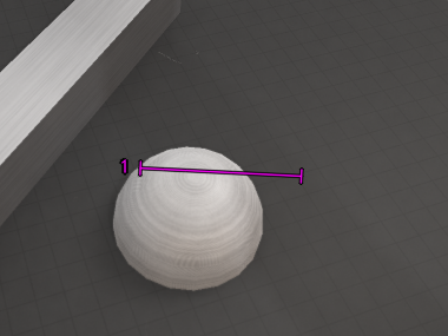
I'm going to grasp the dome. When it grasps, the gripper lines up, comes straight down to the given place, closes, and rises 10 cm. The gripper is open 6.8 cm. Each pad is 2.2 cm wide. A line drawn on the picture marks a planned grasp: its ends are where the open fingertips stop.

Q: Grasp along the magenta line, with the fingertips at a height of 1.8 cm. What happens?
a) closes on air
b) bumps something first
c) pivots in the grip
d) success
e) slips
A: b
